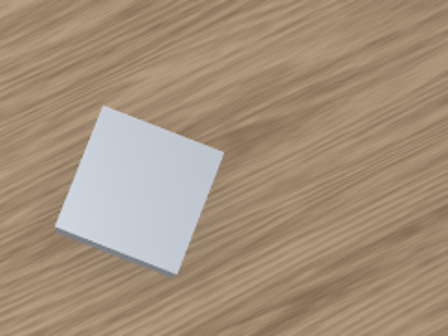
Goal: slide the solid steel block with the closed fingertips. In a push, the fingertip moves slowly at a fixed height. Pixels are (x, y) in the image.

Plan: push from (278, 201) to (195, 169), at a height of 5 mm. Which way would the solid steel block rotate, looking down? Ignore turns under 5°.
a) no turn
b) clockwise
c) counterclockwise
c
